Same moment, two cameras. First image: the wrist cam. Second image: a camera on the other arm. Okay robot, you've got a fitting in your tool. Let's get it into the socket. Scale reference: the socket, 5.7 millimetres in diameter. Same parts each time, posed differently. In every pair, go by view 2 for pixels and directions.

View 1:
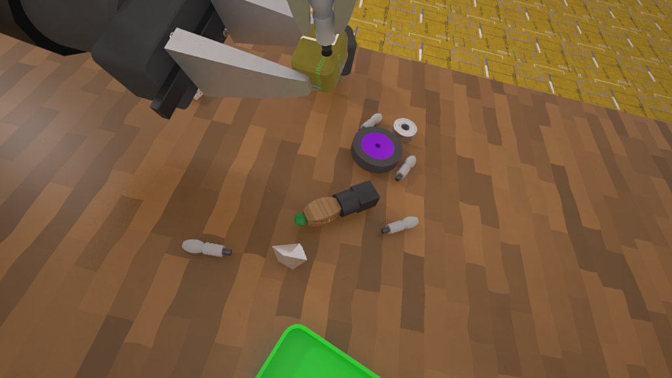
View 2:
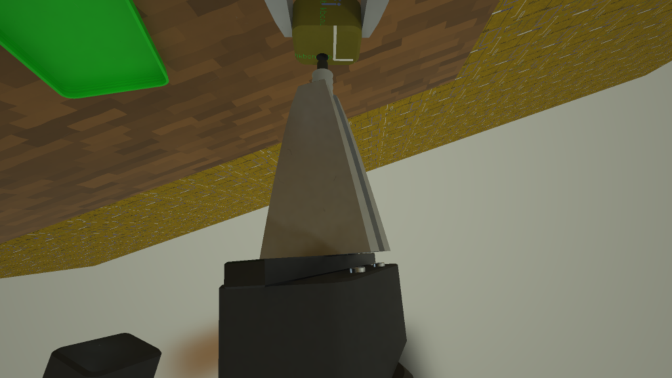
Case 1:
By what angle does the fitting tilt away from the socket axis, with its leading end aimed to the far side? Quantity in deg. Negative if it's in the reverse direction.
0.0

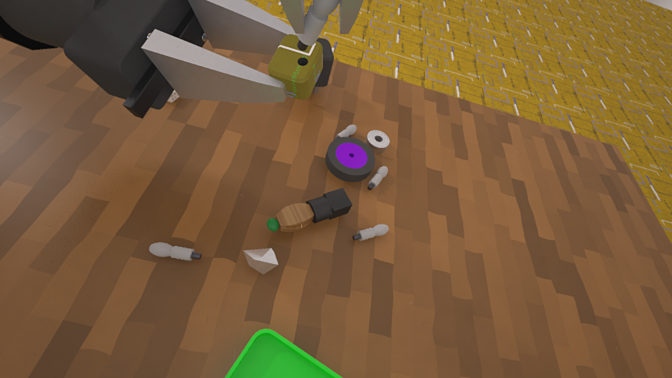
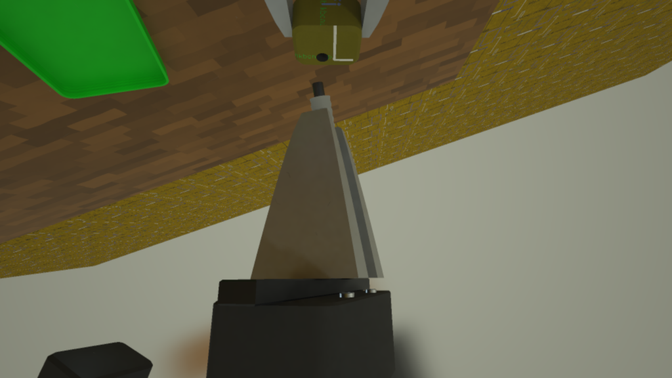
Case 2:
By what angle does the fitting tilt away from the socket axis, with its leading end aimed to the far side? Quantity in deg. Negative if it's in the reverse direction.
-23.3
